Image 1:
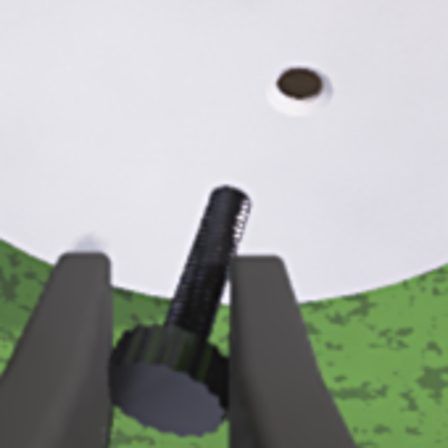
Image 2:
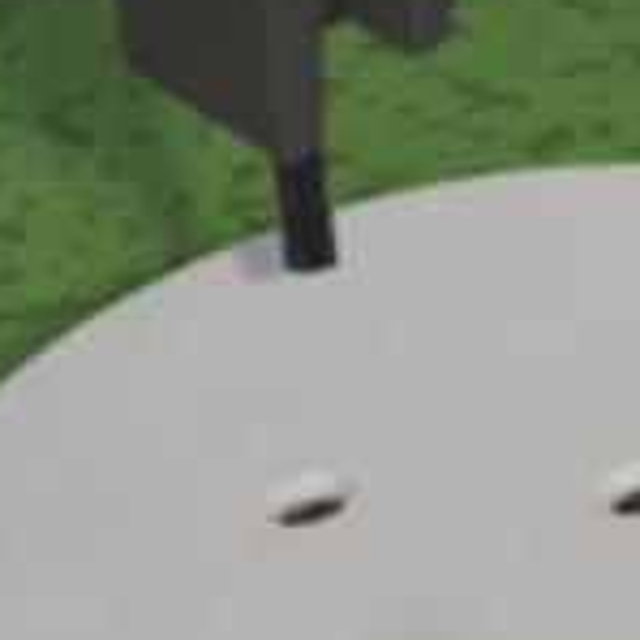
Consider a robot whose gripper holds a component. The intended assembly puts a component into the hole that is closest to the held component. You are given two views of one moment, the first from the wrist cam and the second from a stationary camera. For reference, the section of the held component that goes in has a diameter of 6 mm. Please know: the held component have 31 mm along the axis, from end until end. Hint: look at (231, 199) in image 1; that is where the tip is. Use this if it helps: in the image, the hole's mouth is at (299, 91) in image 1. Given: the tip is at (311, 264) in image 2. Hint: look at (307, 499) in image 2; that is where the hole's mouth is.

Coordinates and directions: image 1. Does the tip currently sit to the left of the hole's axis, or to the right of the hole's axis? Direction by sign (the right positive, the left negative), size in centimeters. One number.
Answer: -0.90
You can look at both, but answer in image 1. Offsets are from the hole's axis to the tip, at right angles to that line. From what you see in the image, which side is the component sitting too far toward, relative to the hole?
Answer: The left
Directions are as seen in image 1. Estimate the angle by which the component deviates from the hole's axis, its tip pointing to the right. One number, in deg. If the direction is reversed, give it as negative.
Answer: 11
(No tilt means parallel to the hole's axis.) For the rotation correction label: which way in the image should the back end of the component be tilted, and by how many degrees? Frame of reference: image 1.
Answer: Right, 11°
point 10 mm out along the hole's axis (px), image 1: (299, 136)
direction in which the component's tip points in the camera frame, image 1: [0.28, -0.63, 0.73]
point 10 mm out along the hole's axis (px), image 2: (284, 419)
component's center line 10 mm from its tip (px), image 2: (298, 172)
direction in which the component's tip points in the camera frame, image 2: [0.09, 0.88, 0.47]
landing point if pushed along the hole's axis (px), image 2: (366, 456)
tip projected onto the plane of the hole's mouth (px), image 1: (240, 86)
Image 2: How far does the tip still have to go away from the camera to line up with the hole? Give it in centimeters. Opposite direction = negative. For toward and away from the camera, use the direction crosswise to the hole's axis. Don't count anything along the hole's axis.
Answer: -0.54
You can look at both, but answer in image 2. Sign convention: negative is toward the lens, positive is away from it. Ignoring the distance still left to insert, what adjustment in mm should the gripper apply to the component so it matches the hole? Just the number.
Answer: -5.4
